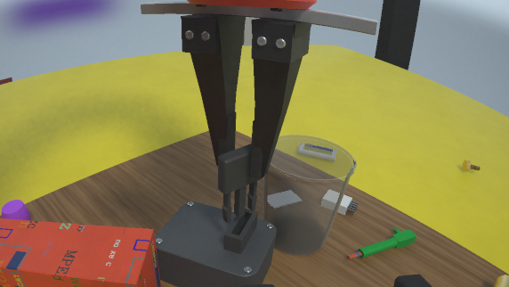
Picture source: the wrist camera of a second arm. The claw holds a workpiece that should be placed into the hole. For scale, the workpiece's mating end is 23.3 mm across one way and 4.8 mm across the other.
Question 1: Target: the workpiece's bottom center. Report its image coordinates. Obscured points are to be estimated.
[239, 214]
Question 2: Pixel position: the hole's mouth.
[241, 223]
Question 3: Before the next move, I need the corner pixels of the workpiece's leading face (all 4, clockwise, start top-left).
[222, 219], [250, 205], [255, 210], [227, 223]
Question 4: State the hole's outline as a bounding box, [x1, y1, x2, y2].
[230, 211, 252, 235]
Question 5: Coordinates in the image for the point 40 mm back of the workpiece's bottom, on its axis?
[241, 159]
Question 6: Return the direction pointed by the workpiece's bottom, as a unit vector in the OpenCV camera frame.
[0.00, 0.73, 0.69]
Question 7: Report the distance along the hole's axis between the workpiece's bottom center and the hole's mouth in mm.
7.0 mm
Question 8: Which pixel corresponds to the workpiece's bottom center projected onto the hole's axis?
[242, 214]
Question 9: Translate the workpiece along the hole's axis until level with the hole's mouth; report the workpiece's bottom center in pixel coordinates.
[238, 223]
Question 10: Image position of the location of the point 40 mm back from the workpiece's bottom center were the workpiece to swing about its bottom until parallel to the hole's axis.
[243, 155]
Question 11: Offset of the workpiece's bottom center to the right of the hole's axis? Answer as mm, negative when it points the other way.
-2.0
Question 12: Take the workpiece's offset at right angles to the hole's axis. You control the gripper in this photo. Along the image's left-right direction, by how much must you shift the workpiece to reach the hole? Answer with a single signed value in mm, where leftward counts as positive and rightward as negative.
-2.0 mm
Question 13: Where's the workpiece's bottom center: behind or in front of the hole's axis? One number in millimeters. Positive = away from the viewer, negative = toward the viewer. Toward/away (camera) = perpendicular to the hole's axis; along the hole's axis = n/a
-0.7
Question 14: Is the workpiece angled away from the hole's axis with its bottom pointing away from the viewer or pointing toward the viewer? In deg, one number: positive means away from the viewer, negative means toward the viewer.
6
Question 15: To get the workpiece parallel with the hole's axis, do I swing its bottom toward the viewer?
Yes
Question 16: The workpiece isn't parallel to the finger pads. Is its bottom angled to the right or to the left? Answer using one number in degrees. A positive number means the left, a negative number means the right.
2
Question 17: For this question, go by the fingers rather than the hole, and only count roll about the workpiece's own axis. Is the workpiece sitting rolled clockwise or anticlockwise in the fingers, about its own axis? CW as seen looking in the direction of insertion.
Clockwise
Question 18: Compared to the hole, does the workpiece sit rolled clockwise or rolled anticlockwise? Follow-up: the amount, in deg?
Clockwise, 32 degrees
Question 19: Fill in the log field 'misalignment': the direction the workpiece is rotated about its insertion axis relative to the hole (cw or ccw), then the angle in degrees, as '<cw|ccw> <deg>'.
cw 32
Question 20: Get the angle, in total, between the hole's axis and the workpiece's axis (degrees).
6 degrees
